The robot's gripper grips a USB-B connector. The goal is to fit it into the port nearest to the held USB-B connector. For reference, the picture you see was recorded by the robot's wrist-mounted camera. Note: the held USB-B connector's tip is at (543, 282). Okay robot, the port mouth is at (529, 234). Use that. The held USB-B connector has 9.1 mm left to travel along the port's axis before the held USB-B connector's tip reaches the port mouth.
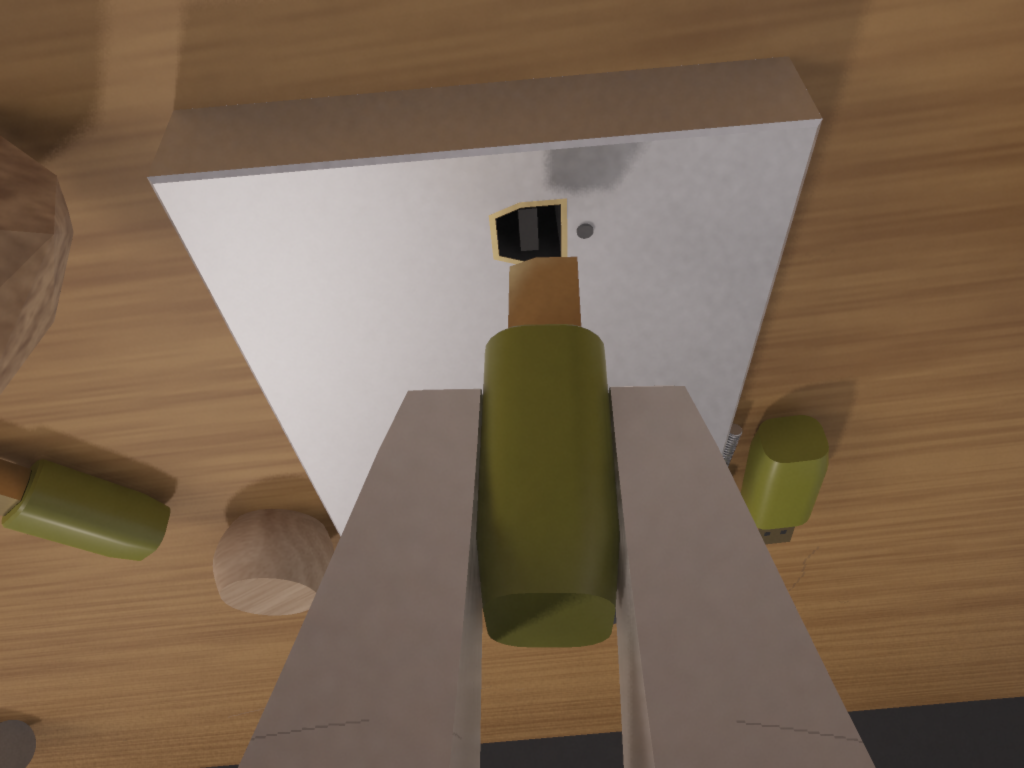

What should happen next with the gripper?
Swing the USB-B connector's back end 4° right, pivoting on its tip. Move the USB-B connector 1.0 mm left and 0.8 mm farther from the camera. Then push it straight in.
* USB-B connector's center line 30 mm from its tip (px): (547, 528)
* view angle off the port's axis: 41°
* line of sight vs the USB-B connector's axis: 45°
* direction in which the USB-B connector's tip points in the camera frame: [0.01, -0.79, 0.61]
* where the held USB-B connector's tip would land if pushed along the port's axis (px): (537, 228)
